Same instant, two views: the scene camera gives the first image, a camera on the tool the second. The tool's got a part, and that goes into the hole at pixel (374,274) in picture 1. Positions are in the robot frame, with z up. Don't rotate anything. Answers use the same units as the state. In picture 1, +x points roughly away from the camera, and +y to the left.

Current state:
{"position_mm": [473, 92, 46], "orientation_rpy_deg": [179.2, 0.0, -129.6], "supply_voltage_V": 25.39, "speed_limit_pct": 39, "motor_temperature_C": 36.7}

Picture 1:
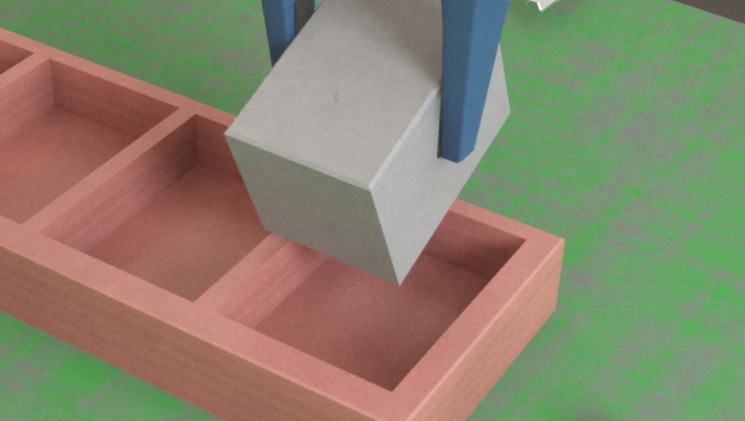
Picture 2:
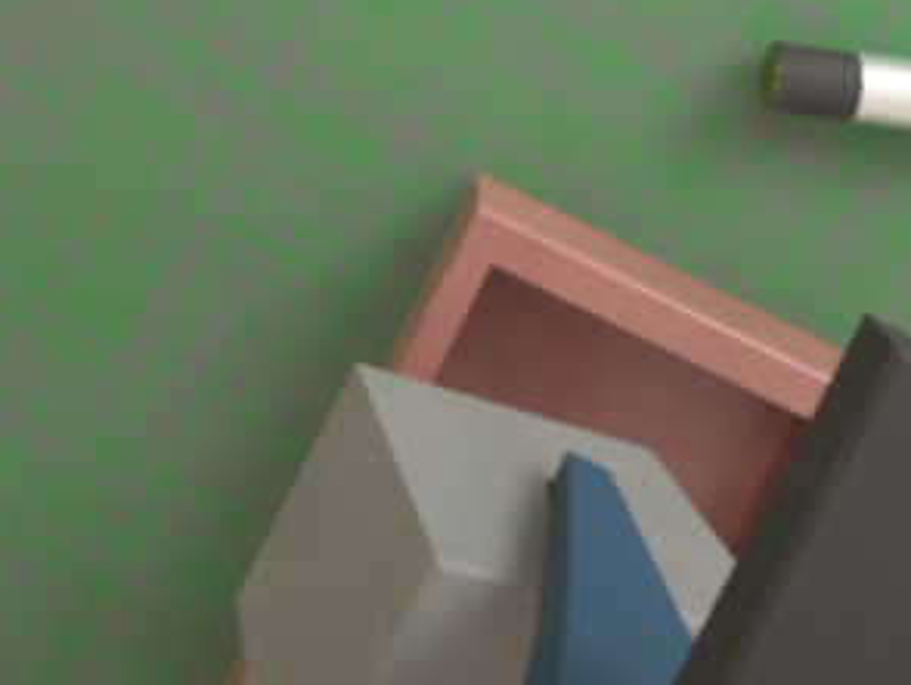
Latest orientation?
[179.2, 0.0, -129.6]

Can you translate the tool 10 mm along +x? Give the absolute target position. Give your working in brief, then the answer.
Now at [473, 92, 46]
Move by [10, 0, 0]
x: 473 + 10 = 483
y: 92 + 0 = 92
z: 46 + 0 = 46
Answer: [483, 92, 46]

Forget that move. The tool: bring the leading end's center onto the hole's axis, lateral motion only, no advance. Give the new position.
[453, 97, 46]
